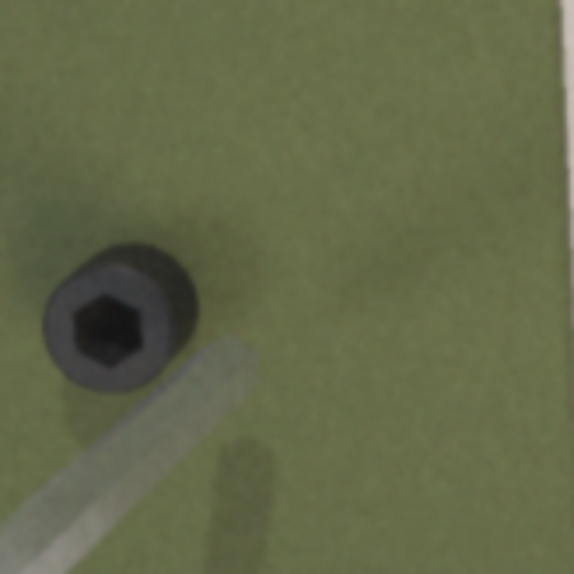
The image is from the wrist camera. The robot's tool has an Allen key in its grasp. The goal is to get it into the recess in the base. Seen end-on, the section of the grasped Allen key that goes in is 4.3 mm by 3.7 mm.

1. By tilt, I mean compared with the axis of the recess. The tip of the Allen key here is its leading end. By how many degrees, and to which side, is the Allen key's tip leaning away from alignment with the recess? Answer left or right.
2 degrees, right
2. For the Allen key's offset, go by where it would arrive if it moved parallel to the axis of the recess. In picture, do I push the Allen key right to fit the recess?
No
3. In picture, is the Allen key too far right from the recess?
Yes
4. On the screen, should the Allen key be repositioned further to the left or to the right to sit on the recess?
It should be repositioned further to the left.
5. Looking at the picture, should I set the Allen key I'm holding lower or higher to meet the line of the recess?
higher
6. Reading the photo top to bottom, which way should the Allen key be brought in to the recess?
Toward the top
